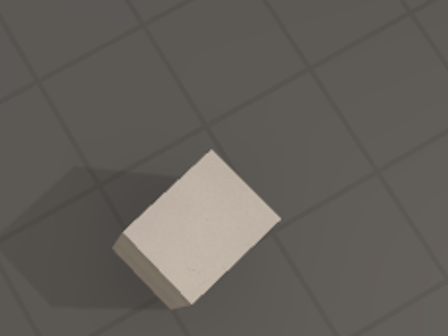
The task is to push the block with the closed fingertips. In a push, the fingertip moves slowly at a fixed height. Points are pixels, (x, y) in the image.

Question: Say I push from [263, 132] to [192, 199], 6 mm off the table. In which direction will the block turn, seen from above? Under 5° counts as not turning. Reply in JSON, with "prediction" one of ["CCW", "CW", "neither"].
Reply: {"prediction": "CCW"}
